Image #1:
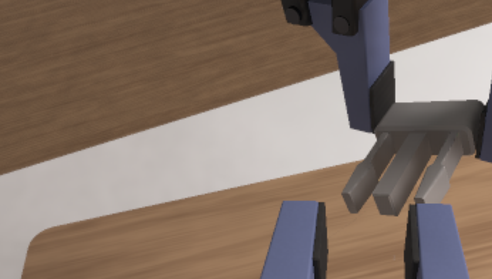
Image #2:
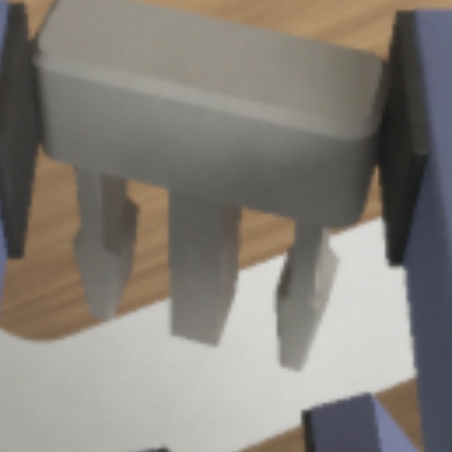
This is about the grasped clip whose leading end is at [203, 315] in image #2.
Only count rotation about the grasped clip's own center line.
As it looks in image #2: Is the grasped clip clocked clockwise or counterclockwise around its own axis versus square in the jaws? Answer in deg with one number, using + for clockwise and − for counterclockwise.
15.7
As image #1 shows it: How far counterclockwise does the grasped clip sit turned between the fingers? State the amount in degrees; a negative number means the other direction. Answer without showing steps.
15.7
